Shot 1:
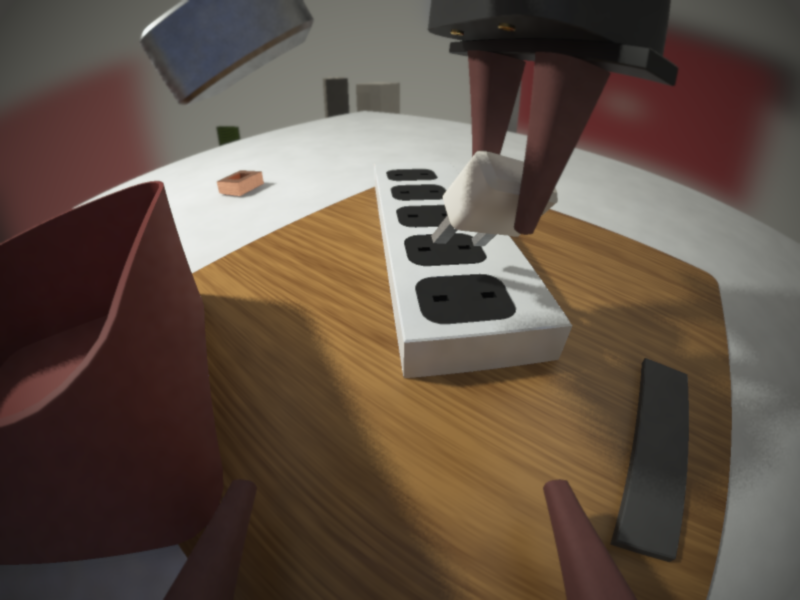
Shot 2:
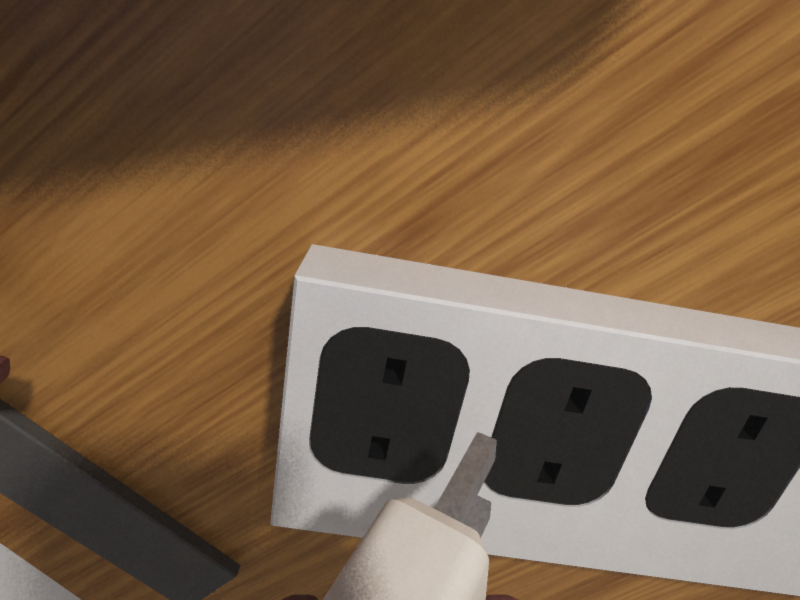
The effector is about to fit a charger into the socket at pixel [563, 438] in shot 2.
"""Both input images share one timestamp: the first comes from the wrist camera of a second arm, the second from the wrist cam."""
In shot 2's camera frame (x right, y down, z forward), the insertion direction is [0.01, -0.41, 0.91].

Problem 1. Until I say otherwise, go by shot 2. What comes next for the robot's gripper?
Tilt the charger's rear end 33.9 deg to the right and 3.7 deg toward the viewer, pivoting on its leading end. Turn it 10.1 deg clockwise, as seen from its rear end. Shift the charger 18.9 mm to the right and 9.9 mm away from the viewer. Then push it straight in.

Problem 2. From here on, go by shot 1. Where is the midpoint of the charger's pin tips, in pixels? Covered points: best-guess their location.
(458,241)

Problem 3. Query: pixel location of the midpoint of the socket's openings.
(444,248)

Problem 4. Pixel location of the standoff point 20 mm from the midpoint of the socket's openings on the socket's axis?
(447,214)

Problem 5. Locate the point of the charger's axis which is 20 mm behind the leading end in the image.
(481,217)

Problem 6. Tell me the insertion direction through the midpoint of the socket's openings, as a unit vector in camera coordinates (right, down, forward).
[0.00, 0.79, 0.62]

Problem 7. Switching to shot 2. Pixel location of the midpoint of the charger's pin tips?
(485,476)

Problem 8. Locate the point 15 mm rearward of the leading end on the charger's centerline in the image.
(453,539)

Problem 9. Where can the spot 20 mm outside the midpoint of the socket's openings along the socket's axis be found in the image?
(592,504)

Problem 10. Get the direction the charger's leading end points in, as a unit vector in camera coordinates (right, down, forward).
[0.51, -0.56, 0.65]

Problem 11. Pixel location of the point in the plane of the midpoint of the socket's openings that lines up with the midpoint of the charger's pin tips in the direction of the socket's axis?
(475,428)

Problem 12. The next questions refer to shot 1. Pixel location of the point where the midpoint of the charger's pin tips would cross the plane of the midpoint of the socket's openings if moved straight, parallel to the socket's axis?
(455,269)

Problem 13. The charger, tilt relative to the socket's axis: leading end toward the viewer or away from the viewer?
away

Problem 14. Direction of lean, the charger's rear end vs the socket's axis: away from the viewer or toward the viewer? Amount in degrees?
23.1 deg toward
